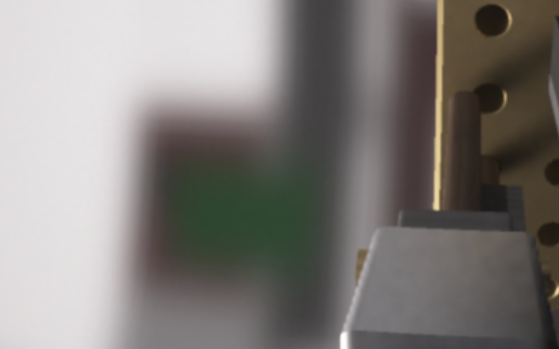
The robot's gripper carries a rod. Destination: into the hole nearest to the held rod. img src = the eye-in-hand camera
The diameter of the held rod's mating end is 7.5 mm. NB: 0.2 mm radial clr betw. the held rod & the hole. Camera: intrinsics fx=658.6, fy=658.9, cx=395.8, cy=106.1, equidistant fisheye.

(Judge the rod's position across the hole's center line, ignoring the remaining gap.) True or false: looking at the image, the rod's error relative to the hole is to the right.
False
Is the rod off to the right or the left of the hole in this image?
The left
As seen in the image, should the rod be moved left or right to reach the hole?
Right
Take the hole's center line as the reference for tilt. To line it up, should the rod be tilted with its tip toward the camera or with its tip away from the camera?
Tilt it 9° with its tip away from the camera.
